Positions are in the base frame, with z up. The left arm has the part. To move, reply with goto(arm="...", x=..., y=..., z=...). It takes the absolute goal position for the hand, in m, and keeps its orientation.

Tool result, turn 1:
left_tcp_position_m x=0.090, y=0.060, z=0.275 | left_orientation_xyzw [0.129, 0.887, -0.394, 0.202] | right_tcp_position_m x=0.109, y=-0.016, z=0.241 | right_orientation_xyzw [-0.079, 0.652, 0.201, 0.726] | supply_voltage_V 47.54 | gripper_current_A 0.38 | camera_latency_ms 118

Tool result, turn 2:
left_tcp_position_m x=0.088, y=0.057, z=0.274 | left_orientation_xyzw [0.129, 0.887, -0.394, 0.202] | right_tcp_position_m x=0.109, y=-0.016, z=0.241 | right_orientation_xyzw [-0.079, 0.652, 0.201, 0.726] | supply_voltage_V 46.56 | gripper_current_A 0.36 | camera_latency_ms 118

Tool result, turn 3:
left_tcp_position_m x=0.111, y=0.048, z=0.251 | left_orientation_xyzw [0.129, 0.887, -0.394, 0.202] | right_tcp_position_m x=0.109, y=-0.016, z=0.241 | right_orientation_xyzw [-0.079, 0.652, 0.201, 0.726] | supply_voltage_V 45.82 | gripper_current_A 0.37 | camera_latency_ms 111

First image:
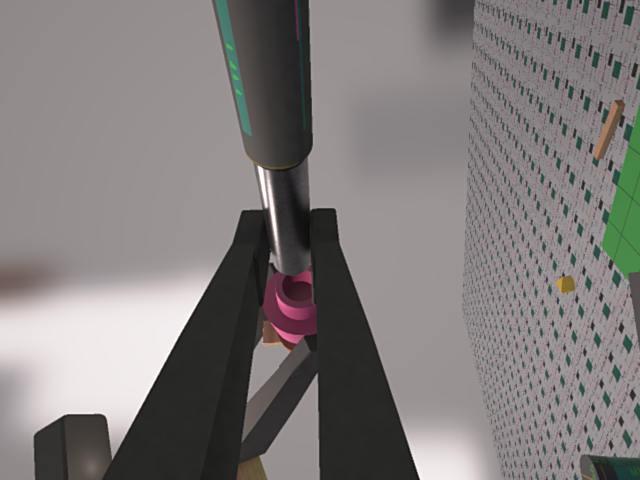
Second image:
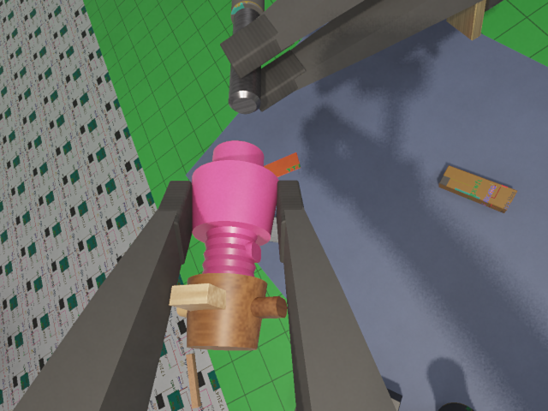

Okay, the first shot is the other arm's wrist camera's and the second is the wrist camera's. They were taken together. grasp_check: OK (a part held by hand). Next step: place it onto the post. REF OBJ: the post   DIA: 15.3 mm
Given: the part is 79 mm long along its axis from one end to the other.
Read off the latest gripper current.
0.37 A
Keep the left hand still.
goto(arm="left", x=0.111, y=0.048, z=0.251)
